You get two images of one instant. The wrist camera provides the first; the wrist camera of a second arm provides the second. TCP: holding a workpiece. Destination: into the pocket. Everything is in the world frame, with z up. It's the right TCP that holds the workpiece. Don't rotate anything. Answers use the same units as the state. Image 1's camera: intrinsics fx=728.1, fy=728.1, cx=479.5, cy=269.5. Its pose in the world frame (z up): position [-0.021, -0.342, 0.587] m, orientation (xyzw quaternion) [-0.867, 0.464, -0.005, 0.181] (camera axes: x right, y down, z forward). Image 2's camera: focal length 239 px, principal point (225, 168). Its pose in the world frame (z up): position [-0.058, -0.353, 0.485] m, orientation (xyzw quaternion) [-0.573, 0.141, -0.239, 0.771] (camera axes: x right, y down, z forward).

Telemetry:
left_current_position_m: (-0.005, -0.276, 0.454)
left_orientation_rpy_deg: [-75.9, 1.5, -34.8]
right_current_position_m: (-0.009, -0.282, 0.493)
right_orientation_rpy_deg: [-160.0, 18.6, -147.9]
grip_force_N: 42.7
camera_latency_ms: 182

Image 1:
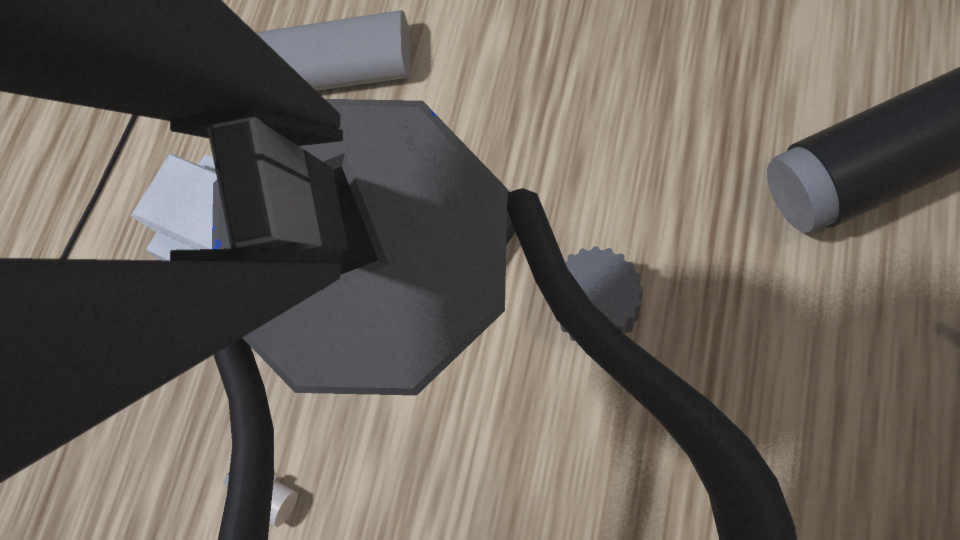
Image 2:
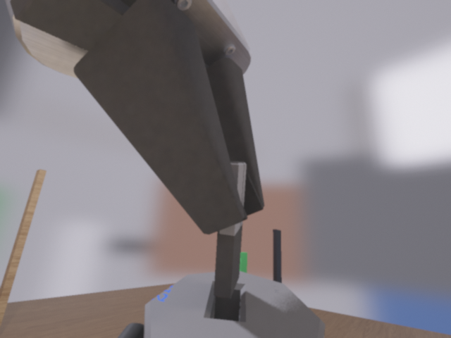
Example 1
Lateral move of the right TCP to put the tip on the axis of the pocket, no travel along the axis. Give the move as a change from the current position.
(-0.001, -0.001, -0.001)
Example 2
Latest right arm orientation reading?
[-160.0, 18.6, -147.9]
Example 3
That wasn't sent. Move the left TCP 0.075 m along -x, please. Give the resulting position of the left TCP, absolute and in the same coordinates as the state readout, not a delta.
(-0.080, -0.276, 0.454)
